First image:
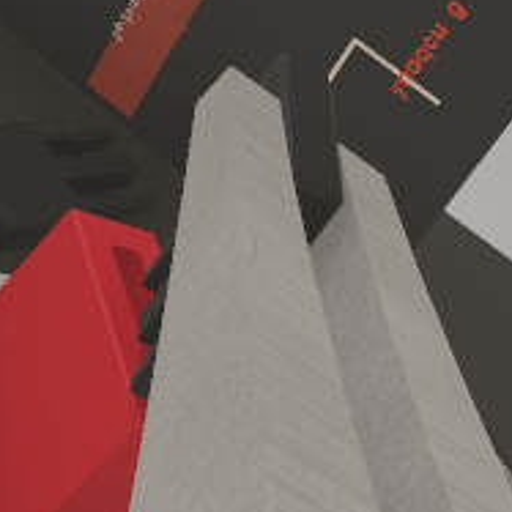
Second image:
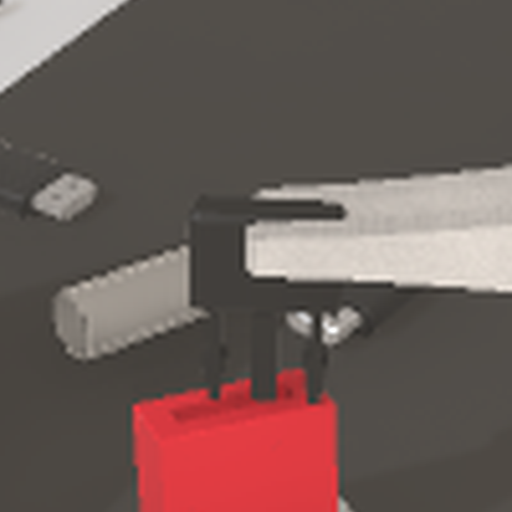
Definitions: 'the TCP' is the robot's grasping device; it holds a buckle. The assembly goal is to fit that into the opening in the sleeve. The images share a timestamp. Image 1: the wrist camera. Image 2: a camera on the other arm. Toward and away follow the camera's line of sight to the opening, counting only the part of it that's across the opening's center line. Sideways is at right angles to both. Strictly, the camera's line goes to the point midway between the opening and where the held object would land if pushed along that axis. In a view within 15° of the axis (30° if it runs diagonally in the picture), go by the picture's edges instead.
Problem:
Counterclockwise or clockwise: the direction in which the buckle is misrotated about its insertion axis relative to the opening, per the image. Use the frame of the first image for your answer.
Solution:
clockwise

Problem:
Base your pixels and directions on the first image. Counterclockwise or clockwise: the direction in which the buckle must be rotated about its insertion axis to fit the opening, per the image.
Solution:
counterclockwise

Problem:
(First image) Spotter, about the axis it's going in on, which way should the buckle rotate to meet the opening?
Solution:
Counterclockwise

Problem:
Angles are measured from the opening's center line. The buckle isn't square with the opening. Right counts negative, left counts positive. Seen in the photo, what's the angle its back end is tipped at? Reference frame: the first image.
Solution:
6°

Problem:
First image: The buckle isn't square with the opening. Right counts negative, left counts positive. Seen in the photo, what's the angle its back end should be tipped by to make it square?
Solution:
-6°

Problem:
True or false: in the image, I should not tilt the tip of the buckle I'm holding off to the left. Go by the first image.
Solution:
False

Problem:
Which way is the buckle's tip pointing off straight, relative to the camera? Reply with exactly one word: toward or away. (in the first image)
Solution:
away

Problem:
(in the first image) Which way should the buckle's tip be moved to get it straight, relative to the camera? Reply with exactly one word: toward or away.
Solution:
toward

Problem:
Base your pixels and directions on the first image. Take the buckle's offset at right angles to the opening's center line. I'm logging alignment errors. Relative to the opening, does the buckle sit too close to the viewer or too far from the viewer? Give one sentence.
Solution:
It sits too close to the viewer.
